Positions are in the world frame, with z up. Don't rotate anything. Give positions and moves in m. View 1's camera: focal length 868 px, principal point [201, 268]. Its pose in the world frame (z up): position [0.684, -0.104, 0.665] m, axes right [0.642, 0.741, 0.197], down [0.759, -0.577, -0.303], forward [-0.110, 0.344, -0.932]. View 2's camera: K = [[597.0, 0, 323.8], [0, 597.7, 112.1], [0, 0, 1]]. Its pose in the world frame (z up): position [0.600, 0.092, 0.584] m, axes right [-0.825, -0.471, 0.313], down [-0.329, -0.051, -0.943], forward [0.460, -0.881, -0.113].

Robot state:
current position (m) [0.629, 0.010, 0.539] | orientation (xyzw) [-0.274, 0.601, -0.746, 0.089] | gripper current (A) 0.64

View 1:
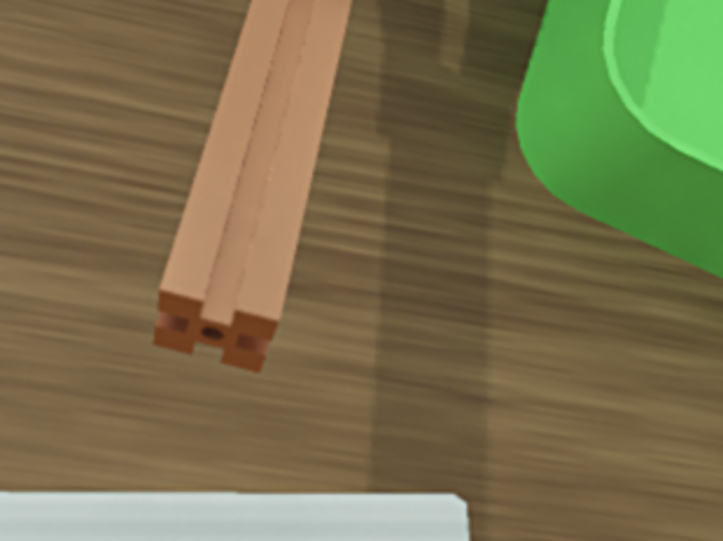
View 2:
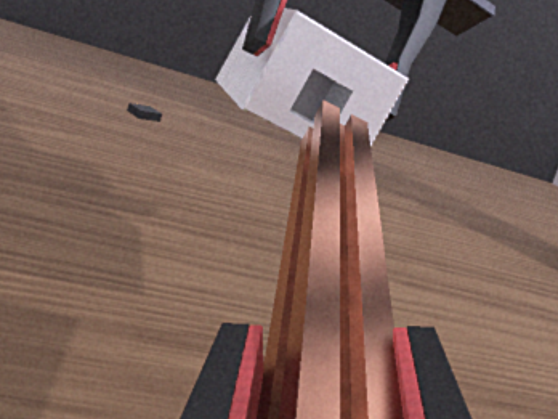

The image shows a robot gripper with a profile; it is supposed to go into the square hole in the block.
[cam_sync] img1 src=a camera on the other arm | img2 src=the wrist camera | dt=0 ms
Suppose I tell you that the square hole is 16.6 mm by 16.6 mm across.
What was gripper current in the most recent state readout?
0.64 A
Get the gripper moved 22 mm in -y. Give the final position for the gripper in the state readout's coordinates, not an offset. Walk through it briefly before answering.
Now at [0.629, 0.010, 0.539]
Move by [0.000, -0.022, 0.000]
x: 0.629 + 0.000 = 0.629
y: 0.010 - 0.022 = -0.012
z: 0.539 + 0.000 = 0.539
Answer: [0.629, -0.012, 0.539]
